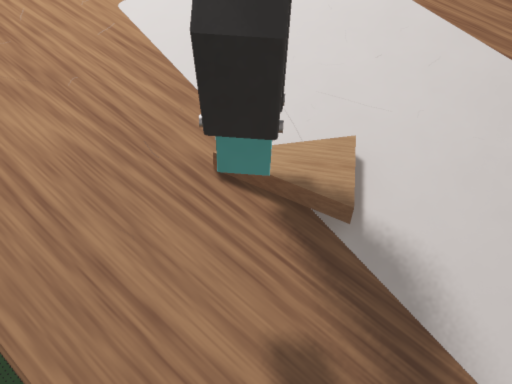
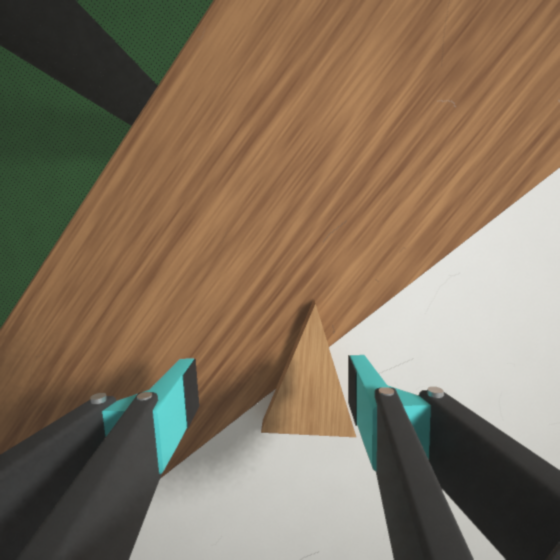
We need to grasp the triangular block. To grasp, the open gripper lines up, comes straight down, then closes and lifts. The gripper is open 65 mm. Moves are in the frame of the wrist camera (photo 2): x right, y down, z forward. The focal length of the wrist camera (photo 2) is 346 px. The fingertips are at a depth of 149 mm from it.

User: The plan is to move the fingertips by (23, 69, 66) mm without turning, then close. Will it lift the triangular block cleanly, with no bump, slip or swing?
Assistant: No
